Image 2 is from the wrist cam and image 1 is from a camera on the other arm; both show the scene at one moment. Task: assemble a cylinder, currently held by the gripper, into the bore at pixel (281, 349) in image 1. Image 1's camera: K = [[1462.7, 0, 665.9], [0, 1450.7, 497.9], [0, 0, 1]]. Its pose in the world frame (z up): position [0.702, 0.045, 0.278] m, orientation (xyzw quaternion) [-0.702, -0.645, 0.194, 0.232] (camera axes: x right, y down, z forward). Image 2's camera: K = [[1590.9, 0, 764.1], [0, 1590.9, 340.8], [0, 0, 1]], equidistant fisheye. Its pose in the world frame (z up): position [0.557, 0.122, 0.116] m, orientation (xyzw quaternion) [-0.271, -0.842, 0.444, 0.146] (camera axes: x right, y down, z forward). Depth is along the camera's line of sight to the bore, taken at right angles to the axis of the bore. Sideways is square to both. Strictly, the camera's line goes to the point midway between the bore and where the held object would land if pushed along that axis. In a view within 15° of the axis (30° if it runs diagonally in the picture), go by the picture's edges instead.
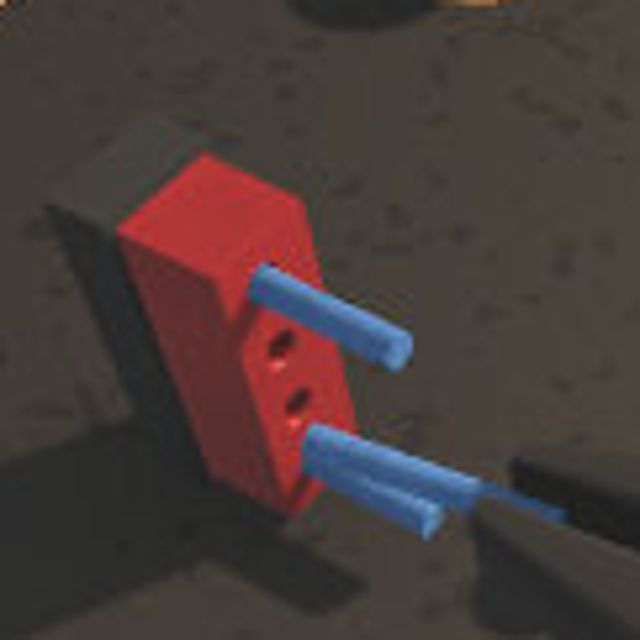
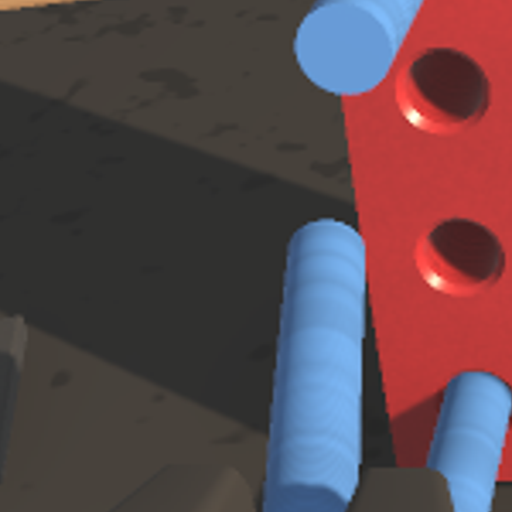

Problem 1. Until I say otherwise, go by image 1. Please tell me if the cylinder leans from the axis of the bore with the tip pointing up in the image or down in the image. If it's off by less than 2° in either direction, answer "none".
down

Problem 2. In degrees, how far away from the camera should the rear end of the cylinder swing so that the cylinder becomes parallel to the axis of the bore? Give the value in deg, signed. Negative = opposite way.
-8

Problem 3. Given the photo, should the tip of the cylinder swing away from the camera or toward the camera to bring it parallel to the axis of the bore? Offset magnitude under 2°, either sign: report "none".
away

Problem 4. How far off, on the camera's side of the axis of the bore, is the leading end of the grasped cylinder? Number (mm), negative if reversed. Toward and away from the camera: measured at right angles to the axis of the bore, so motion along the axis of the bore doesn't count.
-4.5

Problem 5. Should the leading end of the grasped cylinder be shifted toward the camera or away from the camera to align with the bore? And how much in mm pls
toward, 4.5 mm
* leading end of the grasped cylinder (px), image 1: x=310, y=440
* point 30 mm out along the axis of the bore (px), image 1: x=402, y=409
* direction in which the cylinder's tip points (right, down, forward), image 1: [-0.94, -0.33, 0.13]
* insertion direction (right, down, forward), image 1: [-0.86, -0.43, 0.27]
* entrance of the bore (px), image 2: x=442, y=91
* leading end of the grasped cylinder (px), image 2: x=326, y=253
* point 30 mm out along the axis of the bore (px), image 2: x=378, y=250
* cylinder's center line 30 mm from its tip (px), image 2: x=313, y=464
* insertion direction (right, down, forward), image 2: [0.00, -0.56, 0.83]
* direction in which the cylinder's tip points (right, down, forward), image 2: [-0.18, -0.60, 0.78]
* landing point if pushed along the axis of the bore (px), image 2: x=356, y=187
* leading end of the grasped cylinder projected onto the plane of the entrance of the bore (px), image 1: x=260, y=414
